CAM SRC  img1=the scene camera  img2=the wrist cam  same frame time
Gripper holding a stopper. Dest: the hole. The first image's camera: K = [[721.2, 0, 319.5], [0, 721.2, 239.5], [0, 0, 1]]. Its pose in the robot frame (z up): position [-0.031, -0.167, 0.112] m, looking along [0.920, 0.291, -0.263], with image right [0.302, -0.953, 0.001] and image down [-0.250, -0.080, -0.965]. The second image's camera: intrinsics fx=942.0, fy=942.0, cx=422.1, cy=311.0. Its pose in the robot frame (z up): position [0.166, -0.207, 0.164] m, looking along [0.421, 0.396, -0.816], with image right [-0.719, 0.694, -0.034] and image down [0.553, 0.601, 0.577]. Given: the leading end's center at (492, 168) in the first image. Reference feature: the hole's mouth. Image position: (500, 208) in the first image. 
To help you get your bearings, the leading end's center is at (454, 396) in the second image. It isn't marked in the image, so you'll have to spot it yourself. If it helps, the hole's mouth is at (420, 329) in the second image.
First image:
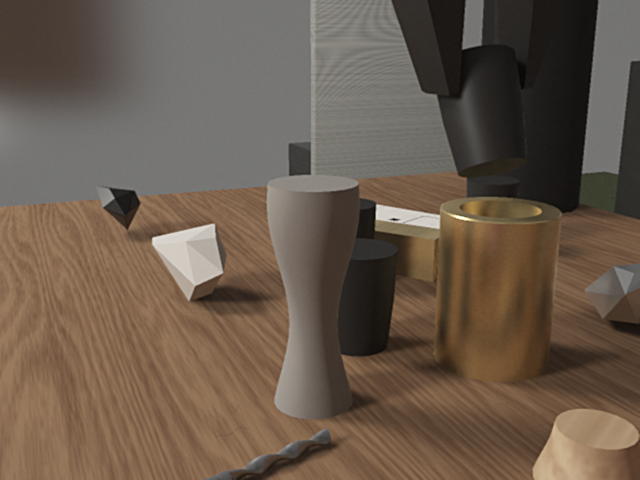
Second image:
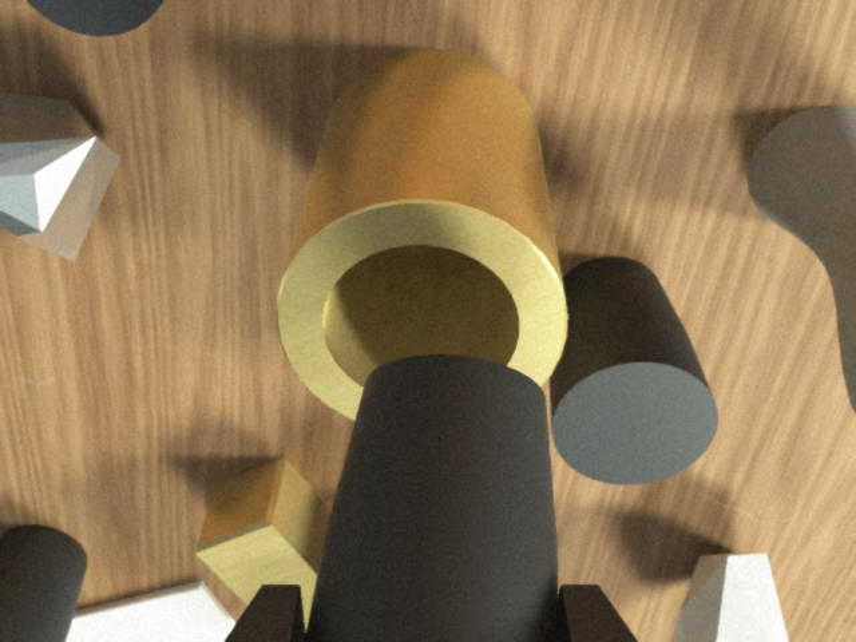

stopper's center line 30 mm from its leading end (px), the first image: (477, 85)
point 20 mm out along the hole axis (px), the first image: (503, 151)
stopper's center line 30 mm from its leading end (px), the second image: (432, 637)
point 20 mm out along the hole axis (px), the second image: (415, 424)
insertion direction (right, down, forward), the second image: [0.03, -0.58, 0.82]
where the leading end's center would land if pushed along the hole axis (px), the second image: (455, 328)
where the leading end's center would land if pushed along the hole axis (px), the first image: (489, 210)
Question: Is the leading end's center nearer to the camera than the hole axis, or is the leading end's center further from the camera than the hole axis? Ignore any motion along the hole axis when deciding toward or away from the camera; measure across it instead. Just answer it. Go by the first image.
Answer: nearer
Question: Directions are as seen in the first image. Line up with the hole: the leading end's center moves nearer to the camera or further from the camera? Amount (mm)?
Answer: further, 3 mm
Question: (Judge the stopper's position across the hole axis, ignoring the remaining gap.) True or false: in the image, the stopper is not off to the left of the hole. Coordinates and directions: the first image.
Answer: False
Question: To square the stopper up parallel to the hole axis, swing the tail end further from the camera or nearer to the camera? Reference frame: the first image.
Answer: nearer
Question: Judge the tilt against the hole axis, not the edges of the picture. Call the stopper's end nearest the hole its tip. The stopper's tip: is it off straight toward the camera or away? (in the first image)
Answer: Toward, by 21.6°.
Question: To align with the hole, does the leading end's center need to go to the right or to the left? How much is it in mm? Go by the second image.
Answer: left, 5 mm
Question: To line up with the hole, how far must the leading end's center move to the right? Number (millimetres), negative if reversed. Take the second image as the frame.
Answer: -5
